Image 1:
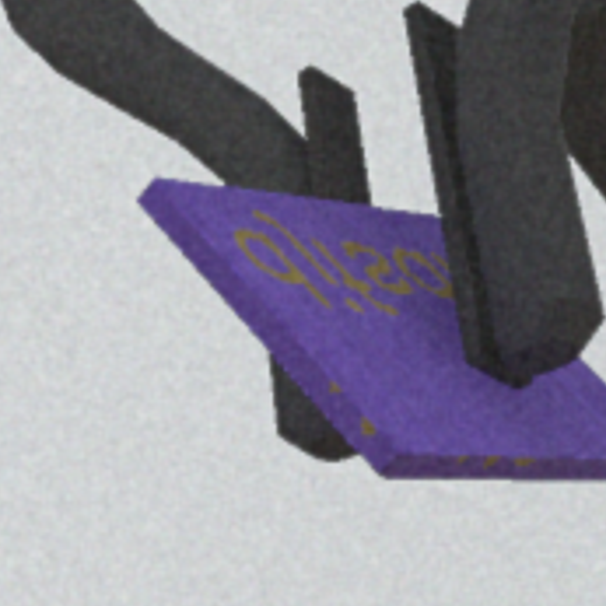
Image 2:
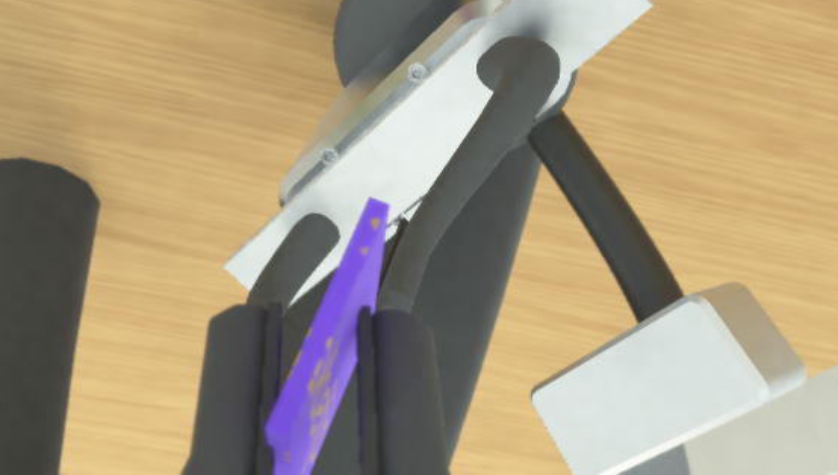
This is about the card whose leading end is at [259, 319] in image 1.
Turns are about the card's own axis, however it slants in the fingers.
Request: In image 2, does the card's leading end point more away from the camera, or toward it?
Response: Away
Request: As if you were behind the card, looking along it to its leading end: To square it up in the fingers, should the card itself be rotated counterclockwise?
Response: Yes
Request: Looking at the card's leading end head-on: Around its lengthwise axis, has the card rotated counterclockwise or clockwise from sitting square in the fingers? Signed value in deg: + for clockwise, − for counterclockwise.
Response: -22
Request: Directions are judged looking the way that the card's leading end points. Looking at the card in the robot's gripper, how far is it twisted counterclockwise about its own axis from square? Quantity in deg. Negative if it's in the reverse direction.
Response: -22
